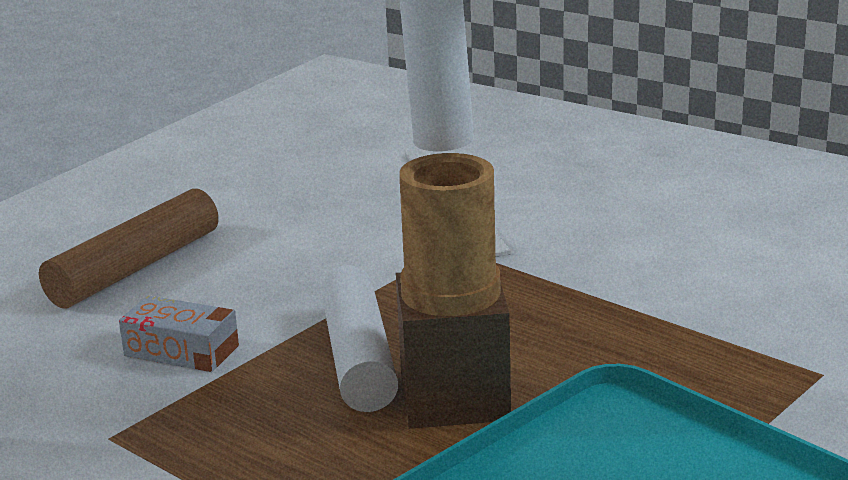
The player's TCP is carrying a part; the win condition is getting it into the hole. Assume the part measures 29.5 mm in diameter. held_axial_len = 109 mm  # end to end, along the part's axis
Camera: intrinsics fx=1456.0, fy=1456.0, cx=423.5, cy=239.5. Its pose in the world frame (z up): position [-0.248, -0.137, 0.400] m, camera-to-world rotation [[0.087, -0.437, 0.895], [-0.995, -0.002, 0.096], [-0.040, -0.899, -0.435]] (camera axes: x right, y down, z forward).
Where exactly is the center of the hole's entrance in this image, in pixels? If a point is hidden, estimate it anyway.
(446, 171)
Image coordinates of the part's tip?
(443, 139)
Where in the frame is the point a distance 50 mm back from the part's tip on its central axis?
(434, 41)
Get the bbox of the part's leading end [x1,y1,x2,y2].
[413, 128, 474, 151]
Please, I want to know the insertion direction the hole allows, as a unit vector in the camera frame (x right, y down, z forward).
[0.04, 0.90, 0.44]
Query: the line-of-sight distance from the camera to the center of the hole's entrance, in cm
69.5 cm
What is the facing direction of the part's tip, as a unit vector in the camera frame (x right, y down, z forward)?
[0.09, 0.90, 0.43]
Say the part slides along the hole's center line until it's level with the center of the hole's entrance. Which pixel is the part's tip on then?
(444, 155)
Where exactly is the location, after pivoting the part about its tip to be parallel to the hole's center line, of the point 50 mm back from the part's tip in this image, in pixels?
(440, 41)
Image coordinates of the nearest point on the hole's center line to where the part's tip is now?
(445, 154)
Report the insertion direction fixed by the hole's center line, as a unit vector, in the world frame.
[0.00, 0.00, -1.00]
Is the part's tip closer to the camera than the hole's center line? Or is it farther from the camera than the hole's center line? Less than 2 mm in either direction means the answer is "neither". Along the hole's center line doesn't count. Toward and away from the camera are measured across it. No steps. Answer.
Farther
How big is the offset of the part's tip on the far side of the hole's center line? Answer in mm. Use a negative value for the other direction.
19.4
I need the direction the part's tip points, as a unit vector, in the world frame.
[0.00, -0.05, -1.00]
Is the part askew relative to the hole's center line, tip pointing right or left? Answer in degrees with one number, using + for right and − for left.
3
